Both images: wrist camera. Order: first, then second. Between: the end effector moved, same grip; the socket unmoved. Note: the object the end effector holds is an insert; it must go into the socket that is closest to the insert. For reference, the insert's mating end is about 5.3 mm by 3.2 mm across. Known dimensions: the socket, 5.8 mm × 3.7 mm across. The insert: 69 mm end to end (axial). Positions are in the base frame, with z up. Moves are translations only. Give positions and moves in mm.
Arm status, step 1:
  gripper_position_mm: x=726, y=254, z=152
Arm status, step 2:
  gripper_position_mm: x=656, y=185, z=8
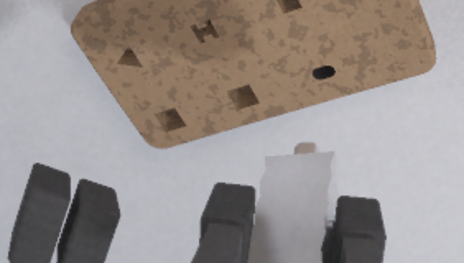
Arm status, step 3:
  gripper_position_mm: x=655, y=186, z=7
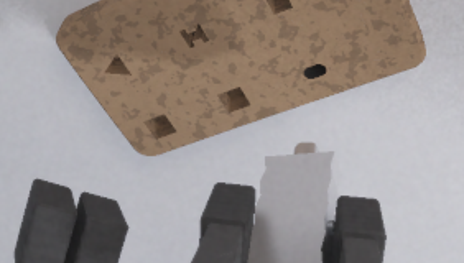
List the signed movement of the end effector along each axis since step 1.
x=-71, y=-68, z=-145
